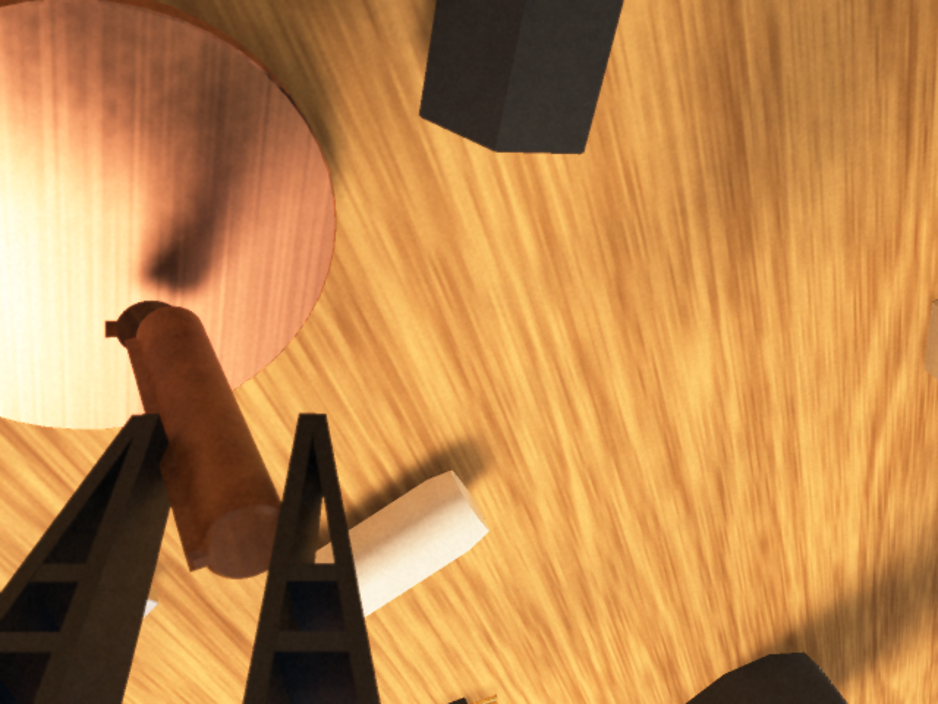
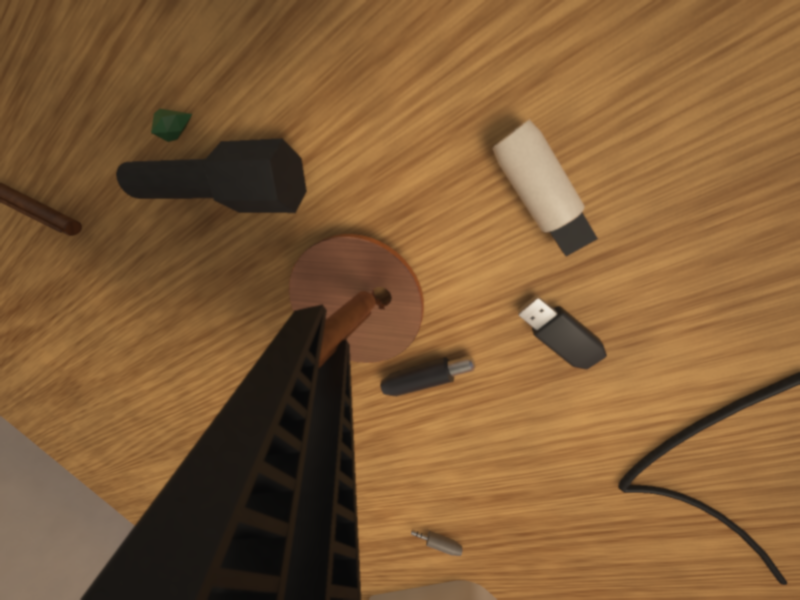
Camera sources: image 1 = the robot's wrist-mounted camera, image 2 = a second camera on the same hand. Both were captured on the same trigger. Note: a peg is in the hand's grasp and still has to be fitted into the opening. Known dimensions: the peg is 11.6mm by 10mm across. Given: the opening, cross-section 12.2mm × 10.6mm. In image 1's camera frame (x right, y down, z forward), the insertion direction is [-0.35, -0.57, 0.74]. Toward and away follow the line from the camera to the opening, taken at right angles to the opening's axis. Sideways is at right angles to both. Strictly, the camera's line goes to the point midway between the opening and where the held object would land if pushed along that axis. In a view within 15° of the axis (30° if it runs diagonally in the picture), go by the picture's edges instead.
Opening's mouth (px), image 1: (150, 328)
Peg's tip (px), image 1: (170, 334)
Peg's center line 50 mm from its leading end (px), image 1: (245, 535)
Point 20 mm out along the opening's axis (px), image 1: (164, 403)
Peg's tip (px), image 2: (366, 300)
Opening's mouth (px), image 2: (381, 296)
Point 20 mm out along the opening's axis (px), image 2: (368, 316)
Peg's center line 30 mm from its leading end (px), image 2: (332, 330)
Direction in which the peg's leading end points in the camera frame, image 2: [0.33, -0.38, 0.86]
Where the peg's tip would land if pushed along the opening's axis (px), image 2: (371, 292)
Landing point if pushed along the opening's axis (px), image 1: (163, 303)
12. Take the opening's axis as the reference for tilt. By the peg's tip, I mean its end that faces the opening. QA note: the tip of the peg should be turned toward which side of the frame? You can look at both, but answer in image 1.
Right
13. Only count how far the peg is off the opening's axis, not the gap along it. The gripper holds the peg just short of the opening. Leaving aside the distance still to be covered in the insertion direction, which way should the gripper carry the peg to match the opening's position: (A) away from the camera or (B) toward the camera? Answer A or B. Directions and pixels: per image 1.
A
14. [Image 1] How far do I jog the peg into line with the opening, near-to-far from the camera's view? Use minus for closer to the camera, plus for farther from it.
+4 mm
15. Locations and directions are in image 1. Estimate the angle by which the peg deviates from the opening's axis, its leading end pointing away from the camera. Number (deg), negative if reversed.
7
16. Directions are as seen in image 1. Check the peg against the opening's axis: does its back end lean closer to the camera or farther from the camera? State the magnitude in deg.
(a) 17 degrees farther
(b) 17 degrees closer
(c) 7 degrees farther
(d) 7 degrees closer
d
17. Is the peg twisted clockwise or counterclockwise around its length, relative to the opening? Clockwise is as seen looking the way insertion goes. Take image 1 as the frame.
Counterclockwise
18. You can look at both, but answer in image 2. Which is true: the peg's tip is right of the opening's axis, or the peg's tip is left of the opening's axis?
Left
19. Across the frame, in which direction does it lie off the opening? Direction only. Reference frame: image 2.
left
